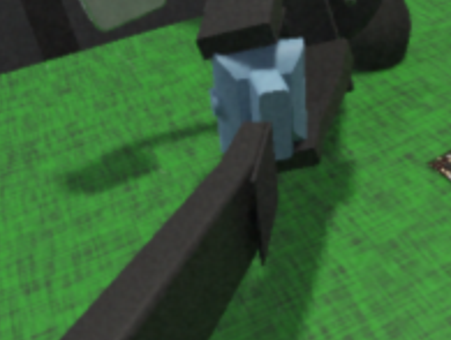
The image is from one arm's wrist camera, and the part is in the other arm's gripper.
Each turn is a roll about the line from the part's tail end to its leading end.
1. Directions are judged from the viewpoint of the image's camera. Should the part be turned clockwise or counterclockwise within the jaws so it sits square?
counterclockwise

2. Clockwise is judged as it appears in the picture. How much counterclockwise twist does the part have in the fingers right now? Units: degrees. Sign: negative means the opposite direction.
-15.8

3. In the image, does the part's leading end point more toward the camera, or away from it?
toward

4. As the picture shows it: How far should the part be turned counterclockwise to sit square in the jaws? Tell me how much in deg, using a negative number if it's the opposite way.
+15.8
